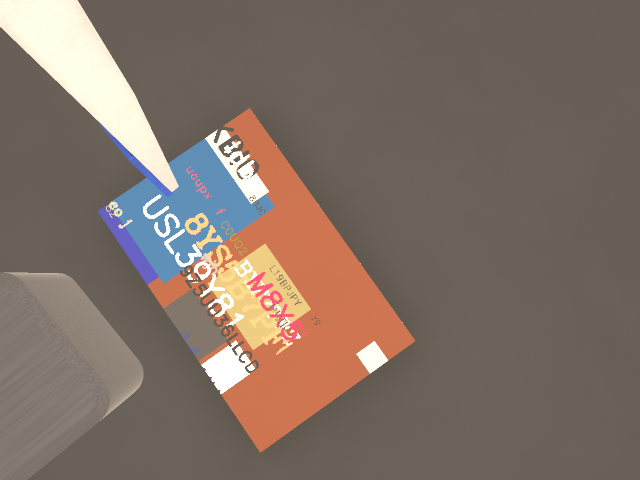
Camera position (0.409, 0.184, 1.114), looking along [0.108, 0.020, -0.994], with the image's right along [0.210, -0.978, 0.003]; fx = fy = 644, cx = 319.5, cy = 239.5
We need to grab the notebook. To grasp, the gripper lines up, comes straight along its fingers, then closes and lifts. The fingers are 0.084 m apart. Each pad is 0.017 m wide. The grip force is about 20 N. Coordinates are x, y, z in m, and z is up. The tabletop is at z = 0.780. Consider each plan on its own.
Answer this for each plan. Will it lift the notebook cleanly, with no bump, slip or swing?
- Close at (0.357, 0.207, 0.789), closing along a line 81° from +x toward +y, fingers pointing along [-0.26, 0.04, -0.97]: No.
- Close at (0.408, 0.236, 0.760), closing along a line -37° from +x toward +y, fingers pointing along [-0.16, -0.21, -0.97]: No.
